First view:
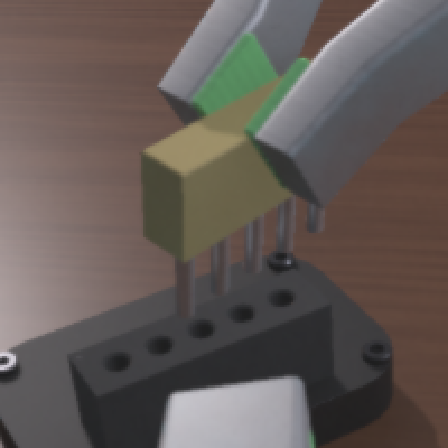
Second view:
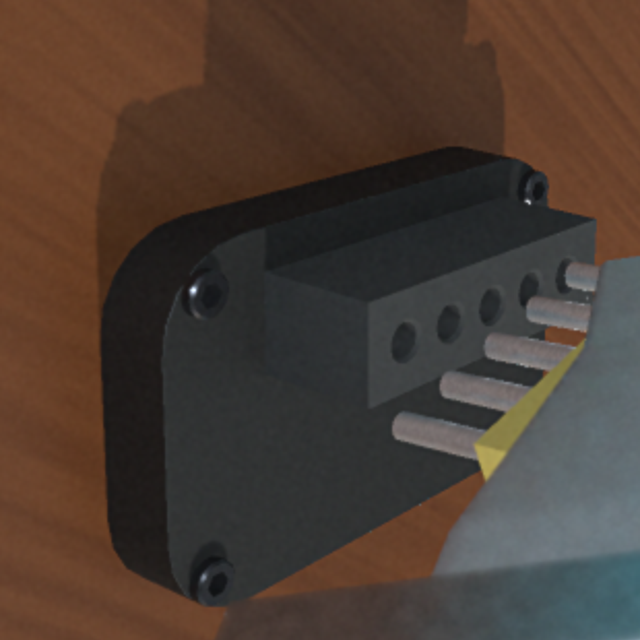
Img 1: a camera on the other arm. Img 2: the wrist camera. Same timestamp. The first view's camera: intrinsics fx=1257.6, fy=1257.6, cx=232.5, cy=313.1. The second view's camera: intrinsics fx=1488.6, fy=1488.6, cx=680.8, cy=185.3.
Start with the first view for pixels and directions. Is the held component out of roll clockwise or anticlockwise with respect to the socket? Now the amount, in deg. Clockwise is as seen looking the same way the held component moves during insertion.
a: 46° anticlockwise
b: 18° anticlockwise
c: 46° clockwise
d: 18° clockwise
b
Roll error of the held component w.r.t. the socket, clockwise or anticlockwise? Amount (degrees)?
Anticlockwise, 18°
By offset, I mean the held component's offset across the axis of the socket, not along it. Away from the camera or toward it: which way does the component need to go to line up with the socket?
toward
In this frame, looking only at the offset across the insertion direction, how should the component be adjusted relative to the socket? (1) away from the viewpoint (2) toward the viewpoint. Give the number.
2
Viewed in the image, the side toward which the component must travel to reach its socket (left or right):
Left
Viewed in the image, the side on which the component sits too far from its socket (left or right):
Right
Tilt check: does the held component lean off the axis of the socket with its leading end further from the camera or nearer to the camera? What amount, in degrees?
Further, 4°
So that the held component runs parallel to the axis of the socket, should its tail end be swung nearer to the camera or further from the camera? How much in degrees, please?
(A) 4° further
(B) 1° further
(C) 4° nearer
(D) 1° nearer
A
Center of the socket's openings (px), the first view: (201, 329)
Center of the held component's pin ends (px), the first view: (252, 268)
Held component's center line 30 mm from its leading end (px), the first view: (257, 119)
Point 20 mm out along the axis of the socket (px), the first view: (190, 233)
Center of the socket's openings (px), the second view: (492, 305)
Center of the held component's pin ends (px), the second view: (493, 345)
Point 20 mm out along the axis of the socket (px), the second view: (626, 343)
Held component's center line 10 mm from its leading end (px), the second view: (560, 358)
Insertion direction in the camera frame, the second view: [-0.85, -0.18, 0.49]
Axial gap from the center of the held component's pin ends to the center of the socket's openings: 9 mm
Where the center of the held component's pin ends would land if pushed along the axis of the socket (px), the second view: (436, 328)
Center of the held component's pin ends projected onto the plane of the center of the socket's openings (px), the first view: (255, 307)
